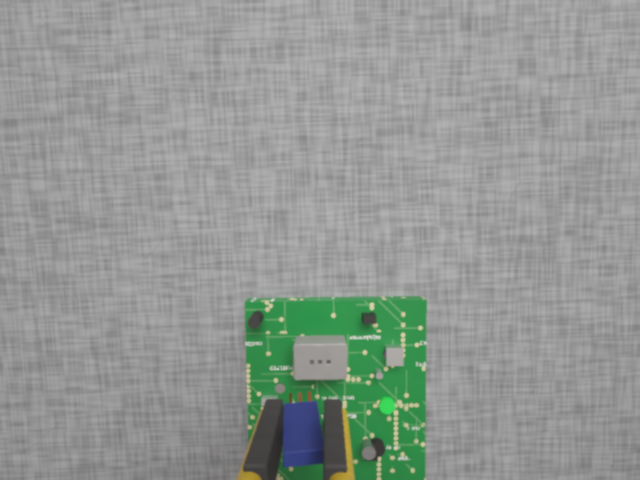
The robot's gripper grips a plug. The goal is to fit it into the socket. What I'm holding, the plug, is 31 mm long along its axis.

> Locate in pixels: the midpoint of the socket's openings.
[320, 362]
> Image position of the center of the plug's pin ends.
[299, 393]
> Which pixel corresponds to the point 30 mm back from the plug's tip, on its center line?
[303, 455]
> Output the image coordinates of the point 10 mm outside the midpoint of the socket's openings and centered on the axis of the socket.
[320, 374]
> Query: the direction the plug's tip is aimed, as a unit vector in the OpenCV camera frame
[-0.11, -0.06, 0.99]
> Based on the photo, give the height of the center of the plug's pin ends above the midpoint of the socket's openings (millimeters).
11.7 mm
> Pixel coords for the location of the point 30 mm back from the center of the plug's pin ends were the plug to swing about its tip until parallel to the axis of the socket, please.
[292, 455]
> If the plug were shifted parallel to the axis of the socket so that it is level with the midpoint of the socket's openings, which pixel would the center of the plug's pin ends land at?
[301, 377]
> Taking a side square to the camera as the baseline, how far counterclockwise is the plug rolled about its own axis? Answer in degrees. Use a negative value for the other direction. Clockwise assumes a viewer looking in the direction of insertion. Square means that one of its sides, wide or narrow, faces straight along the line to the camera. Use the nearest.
-3
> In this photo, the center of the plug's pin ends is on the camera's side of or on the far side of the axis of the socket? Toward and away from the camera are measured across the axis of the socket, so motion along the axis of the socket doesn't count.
far side
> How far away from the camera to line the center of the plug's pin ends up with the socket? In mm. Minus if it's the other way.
-6.9
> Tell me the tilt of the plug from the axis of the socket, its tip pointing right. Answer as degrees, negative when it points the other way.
-6
